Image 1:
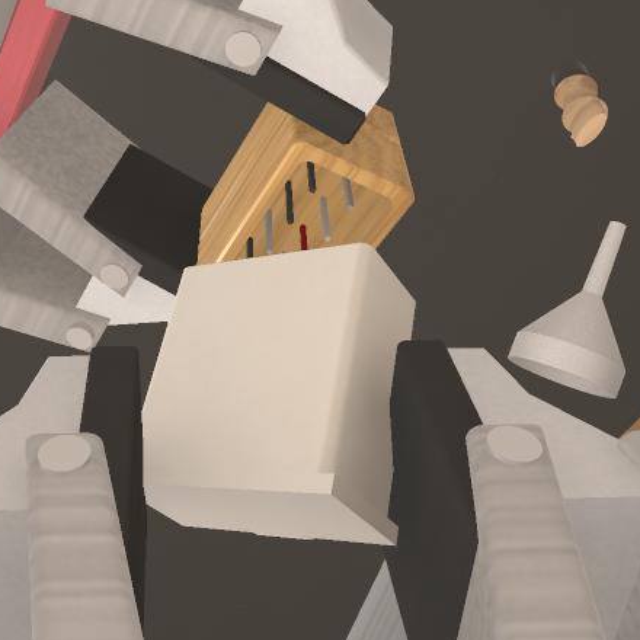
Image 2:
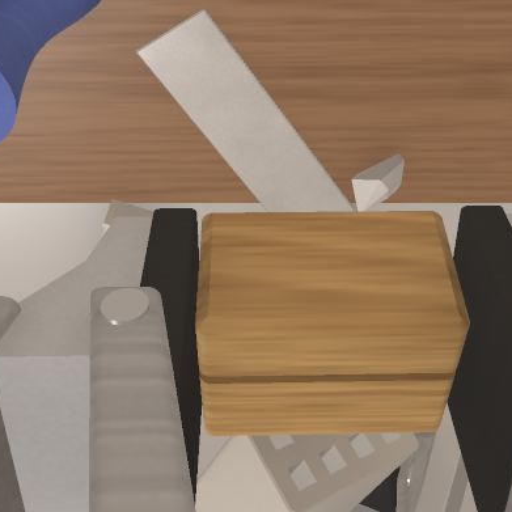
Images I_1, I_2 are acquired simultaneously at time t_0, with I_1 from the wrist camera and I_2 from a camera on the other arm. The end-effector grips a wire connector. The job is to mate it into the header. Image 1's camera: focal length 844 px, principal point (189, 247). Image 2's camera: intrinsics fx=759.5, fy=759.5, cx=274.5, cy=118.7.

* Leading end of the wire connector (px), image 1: (296, 284)
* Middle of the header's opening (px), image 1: (298, 252)
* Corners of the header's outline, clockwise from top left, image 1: (302, 157), (398, 202), (295, 332), (208, 297)
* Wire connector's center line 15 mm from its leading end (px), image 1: (272, 392)
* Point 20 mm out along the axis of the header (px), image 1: (305, 352)
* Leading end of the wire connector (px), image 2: (335, 433)
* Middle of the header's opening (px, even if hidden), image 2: (318, 372)
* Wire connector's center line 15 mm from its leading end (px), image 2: (292, 479)
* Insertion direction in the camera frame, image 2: [0.01, -0.77, -0.63]
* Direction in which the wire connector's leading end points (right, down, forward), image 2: [0.41, -0.72, -0.55]
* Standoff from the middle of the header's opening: 1.18 cm
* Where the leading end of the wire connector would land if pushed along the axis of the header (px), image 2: (341, 389)
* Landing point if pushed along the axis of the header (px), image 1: (292, 229)
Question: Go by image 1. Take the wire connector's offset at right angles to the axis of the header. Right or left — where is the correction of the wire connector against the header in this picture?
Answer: Right
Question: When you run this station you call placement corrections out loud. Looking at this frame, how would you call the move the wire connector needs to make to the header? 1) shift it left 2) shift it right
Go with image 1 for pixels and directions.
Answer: 2
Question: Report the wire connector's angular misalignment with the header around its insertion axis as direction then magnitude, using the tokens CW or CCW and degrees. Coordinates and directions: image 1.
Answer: CW 32
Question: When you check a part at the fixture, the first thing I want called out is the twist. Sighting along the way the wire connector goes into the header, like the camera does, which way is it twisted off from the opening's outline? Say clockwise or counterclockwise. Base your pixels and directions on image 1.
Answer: clockwise
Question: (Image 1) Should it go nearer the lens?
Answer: No
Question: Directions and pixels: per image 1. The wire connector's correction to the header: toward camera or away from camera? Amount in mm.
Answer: Away from camera, 4.0 mm.
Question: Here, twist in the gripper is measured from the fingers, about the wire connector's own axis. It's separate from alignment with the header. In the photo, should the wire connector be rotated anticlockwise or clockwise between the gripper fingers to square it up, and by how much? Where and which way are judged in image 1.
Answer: It should be rotated 35° clockwise between the fingers.
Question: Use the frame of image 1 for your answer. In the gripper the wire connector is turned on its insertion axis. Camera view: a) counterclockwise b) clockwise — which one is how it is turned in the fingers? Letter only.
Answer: a
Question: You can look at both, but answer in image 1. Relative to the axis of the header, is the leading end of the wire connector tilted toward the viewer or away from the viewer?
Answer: Toward
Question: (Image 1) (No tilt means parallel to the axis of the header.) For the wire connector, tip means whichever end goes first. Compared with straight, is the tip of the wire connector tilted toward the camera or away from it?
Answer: The tip is tilted 20° toward the camera.
